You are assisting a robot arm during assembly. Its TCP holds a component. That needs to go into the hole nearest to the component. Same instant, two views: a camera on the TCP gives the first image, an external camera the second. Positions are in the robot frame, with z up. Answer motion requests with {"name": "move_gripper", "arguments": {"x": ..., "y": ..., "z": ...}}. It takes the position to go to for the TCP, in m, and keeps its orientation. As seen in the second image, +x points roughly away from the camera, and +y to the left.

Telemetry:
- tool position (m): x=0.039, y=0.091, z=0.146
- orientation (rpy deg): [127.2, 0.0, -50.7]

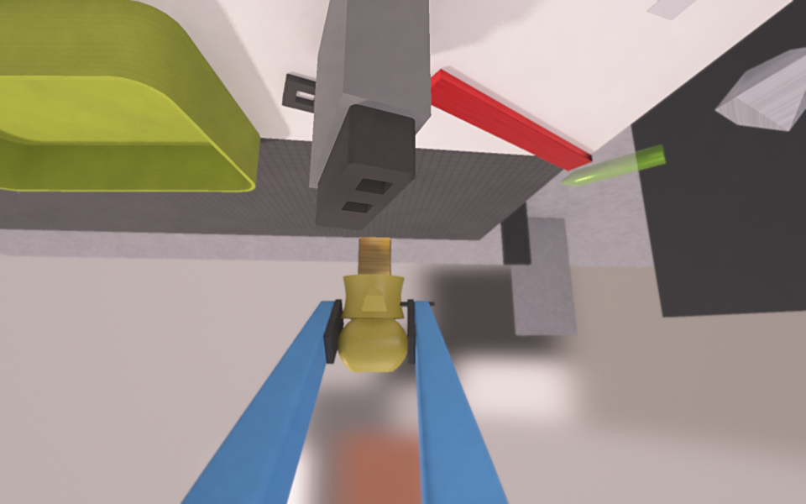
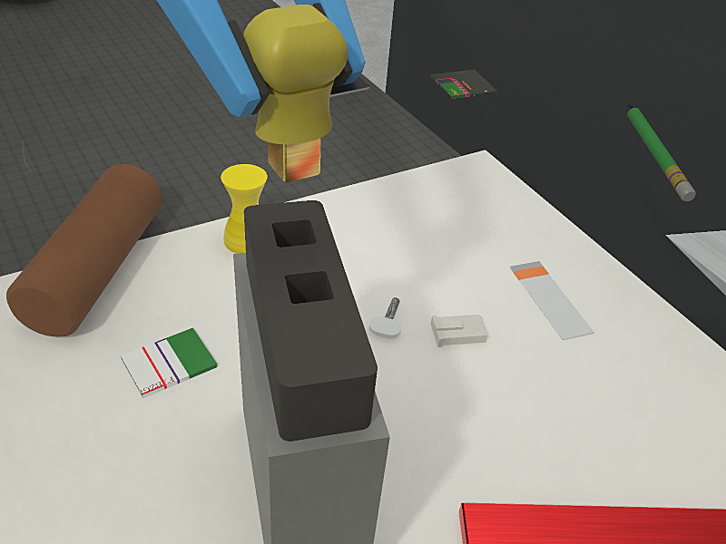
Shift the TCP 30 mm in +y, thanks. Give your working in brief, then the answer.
Now at x=0.039, y=0.091, z=0.146
Move by x=0.000, y=0.030, z=0.000
x: 0.039 + 0.000 = 0.039
y: 0.091 + 0.030 = 0.121
z: 0.146 + 0.000 = 0.146
Answer: {"name": "move_gripper", "arguments": {"x": 0.039, "y": 0.121, "z": 0.146}}
